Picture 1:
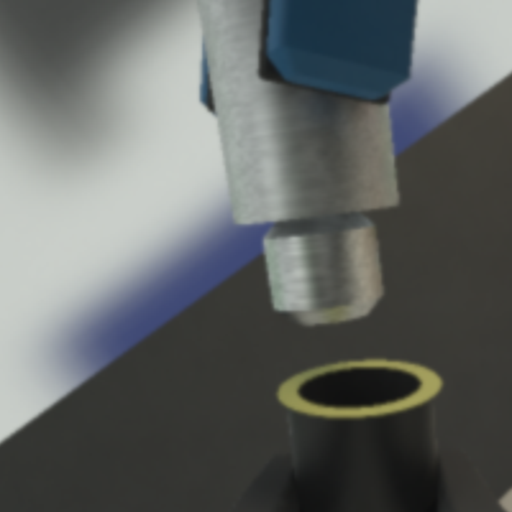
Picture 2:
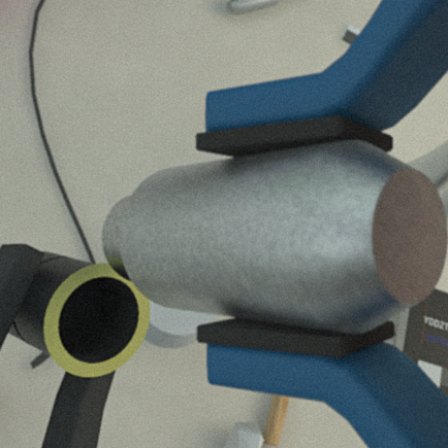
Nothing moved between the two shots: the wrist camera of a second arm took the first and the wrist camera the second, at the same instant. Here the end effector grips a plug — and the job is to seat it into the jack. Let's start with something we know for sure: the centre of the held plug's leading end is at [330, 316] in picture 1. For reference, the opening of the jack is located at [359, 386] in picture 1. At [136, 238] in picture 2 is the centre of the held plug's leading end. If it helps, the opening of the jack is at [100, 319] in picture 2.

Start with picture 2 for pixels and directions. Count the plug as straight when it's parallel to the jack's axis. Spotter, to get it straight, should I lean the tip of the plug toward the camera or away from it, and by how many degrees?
Toward the camera, 2°
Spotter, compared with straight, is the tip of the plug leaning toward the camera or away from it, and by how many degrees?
Away from the camera, 2°
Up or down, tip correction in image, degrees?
Up 5°
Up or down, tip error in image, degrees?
Down 5°
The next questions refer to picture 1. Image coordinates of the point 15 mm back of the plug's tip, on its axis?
[315, 206]
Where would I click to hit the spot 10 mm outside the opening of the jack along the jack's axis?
[353, 307]
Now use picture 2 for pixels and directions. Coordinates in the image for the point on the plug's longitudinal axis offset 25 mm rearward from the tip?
[228, 237]
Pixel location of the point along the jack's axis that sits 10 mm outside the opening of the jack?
[130, 331]
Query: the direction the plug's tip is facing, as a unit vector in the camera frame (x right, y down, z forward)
[-0.70, 0.01, 0.71]
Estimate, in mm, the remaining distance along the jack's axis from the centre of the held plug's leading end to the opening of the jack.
5.4 mm
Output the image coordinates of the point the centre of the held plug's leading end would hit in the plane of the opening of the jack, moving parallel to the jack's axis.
[120, 235]
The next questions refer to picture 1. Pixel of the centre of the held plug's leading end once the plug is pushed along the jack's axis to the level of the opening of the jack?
[334, 353]
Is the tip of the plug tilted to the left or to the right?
The tip is tilted to the right.
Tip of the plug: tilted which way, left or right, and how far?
3° to the right
